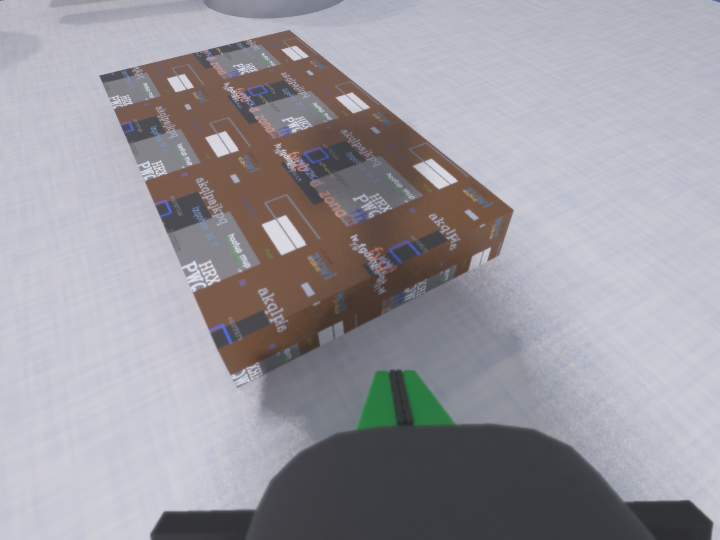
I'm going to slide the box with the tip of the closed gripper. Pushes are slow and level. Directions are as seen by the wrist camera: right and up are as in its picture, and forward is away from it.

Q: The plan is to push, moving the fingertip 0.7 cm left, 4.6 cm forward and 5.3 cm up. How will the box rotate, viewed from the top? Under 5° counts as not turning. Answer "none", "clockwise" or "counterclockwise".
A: counterclockwise

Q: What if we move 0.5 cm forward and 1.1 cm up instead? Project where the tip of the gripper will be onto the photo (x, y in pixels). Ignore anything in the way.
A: [394, 352]

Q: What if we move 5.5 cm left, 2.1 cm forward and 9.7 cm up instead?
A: [239, 110]

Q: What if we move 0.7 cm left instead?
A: [372, 388]

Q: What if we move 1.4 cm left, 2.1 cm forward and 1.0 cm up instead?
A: [352, 347]
